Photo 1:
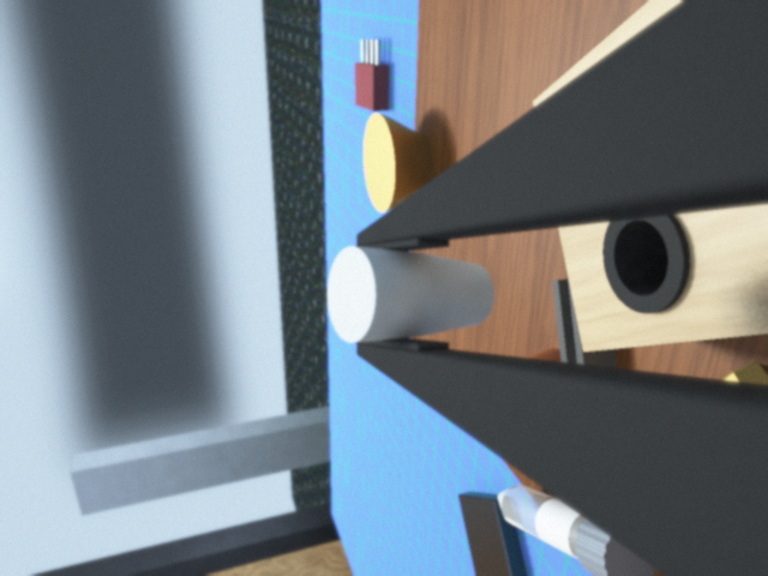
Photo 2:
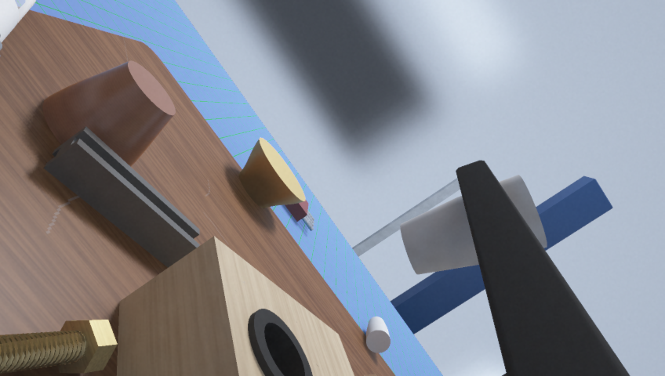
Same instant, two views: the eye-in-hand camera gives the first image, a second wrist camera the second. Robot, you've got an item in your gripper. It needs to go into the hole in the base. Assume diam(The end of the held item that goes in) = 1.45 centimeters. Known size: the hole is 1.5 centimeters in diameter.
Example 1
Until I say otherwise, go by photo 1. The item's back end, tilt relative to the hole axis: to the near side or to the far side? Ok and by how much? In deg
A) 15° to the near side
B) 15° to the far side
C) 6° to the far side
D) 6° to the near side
A
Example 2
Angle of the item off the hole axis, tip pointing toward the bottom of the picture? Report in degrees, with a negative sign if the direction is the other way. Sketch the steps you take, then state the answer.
Tip at (473, 294)
20 mm back along its center line: (381, 294)
If it were straight, that would be at (369, 309)
The difference has a component of 13.0 px toward the top of the picture
At about 5.89 px/mm, that's 13.0 / 5.89 = 2.2 mm
Its back end leans asin(2.2 / 20) = 6° that way, so its tip points toward the bottom of the picture
Final answer: 6
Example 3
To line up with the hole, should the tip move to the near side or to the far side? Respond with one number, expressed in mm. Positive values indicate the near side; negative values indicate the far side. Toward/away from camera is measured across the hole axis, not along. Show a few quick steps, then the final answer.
Photo 1: tip at (473, 294), hole at (639, 258)
Photo 2: tip at (409, 249), hole at (285, 353)
Let g be the gap along the axis, d the offset away from photo 1's camera, and s the offset downward in photo 1
s ≈ 2.5 mm
In photo 1 it looks 28.9 mm out along the axis: 0.76 g + 0.65 d - 0.01 s = 28.9
In photo 2 it looks -4.1 mm across the axis (down is positive): -0.76 d - 0.65 s = -4.1
Solving: g = 35.3 mm, d = 3.3 mm
Final answer: 3.3
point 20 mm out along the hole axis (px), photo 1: (552, 269)
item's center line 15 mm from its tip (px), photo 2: (478, 227)
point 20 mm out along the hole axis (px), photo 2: (360, 304)
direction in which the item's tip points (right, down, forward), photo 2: [-0.91, 0.33, 0.24]
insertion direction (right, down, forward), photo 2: [-0.82, 0.56, 0.10]
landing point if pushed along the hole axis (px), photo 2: (276, 336)
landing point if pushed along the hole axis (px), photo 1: (630, 272)
